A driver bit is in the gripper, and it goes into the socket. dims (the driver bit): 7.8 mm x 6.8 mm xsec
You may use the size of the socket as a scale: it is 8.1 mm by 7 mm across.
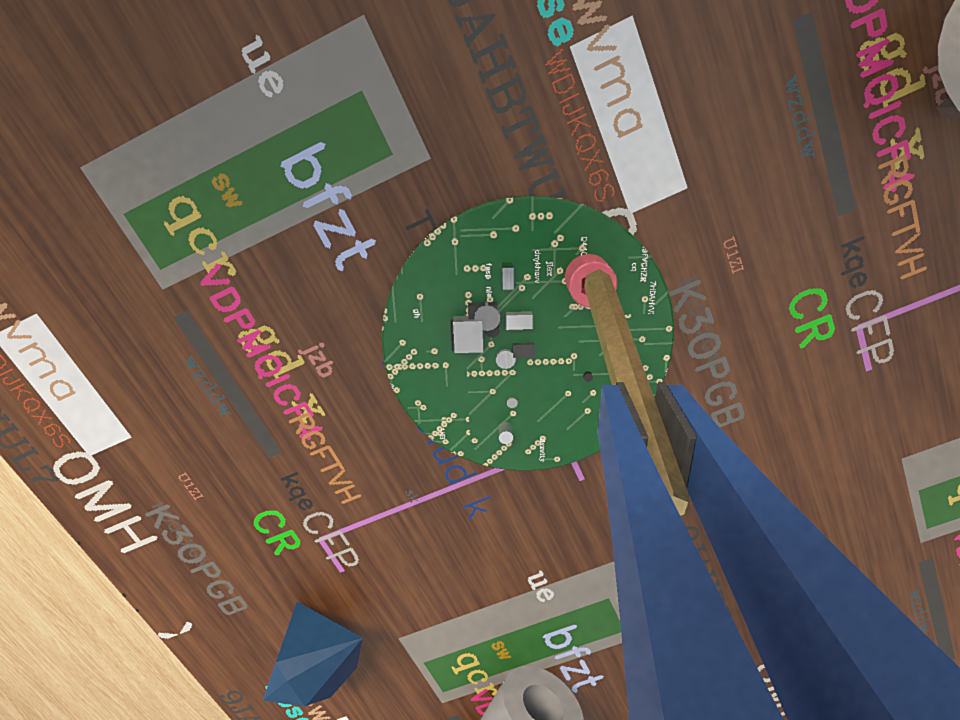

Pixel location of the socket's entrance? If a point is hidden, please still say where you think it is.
(593, 285)
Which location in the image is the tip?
(596, 280)
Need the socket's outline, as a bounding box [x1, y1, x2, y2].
[581, 272, 605, 298]
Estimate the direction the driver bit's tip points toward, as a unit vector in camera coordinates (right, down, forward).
[-0.01, -0.61, 0.79]
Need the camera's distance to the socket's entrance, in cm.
18.2 cm
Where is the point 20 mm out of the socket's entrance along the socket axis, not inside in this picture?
(607, 305)
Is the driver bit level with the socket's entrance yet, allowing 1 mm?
no
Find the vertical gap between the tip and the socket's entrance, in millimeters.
5.4
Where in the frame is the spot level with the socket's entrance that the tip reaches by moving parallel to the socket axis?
(593, 275)
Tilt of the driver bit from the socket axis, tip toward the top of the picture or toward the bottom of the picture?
up
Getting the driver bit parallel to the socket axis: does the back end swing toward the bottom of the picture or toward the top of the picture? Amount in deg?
16° up
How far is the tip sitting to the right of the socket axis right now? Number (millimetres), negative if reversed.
-0.2
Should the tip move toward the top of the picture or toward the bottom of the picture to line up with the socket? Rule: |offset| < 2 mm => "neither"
down
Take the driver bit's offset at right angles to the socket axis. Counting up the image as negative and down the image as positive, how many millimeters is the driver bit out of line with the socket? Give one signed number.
-2.9 mm
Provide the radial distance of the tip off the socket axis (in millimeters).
2.9
